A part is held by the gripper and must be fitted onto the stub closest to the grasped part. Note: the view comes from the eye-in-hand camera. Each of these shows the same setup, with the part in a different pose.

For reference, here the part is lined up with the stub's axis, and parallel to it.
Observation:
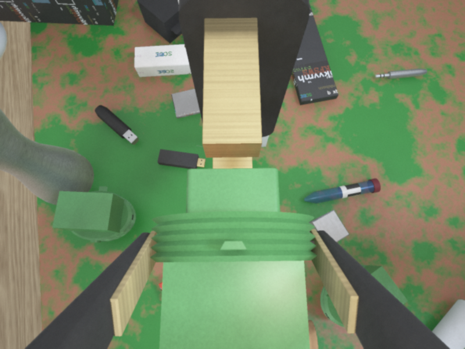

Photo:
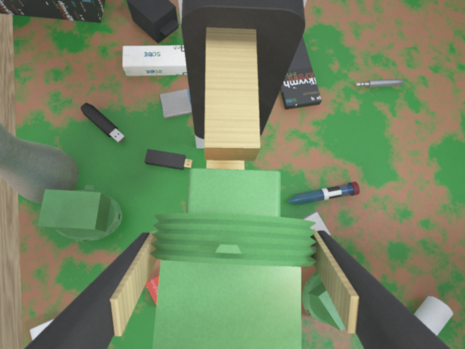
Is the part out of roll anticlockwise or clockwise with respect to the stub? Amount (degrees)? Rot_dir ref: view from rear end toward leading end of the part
anticlockwise, 6.6°

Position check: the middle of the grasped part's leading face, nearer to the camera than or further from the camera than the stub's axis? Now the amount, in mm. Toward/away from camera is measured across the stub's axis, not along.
nearer, 6.9 mm

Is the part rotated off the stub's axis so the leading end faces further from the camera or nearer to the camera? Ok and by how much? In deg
nearer, 1.8°

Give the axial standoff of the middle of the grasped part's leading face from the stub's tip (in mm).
10.9 mm

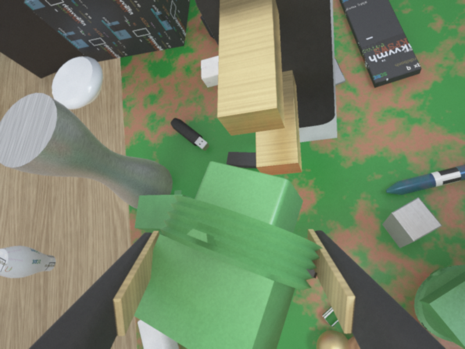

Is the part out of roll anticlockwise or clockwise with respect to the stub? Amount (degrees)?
anticlockwise, 5.0°

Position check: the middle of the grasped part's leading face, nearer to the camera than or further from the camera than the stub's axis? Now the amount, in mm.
further, 7.7 mm

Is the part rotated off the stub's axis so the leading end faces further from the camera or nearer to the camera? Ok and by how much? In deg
nearer, 2.8°

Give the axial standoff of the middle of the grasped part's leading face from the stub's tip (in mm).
18.7 mm

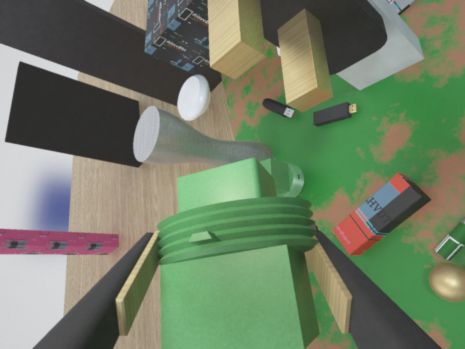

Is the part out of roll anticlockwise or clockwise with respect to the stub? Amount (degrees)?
clockwise, 26.7°

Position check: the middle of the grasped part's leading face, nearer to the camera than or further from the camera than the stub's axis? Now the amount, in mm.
nearer, 6.1 mm

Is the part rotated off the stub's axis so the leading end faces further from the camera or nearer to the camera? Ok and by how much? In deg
further, 3.7°

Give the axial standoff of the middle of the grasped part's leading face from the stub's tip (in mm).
54.8 mm

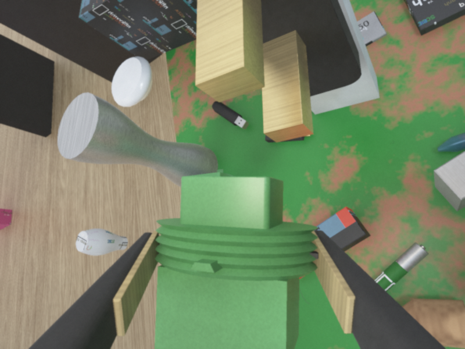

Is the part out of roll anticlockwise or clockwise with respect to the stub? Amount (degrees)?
clockwise, 13.7°

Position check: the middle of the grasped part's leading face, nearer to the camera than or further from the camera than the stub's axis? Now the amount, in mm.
further, 2.9 mm

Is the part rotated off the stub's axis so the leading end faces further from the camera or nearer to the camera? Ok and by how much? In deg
nearer, 11.6°

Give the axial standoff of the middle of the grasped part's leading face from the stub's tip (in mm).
33.3 mm

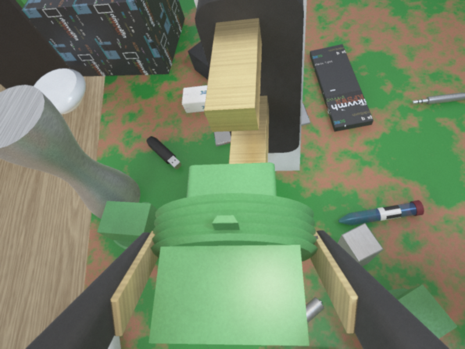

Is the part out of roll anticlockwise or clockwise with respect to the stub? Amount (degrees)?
clockwise, 4.5°

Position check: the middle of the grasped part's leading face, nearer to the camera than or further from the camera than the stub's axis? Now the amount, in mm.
nearer, 0.6 mm

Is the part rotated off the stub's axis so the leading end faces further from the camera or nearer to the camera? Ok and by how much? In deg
further, 2.2°

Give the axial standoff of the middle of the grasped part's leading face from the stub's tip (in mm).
26.8 mm

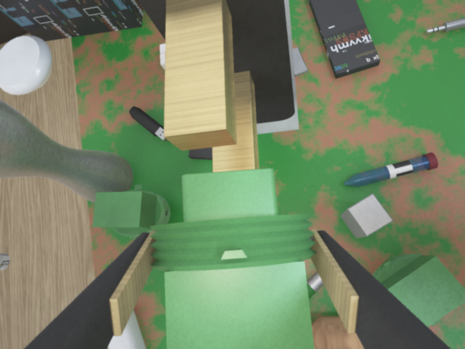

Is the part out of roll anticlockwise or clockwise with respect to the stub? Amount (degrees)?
clockwise, 13.2°

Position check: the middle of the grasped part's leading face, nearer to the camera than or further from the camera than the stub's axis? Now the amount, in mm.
further, 8.4 mm

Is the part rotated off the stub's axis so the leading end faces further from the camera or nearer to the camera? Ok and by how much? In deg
nearer, 2.5°

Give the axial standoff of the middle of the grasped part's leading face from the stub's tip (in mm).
10.7 mm

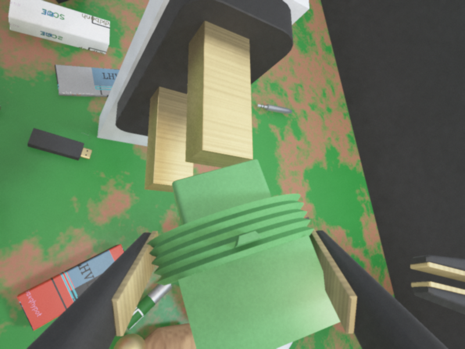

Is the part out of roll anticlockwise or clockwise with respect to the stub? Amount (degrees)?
anticlockwise, 23.2°

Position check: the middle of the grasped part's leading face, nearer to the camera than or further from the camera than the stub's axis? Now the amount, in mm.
nearer, 1.1 mm

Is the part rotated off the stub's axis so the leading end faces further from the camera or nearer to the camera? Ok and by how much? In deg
further, 2.7°

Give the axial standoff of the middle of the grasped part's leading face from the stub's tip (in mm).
7.9 mm
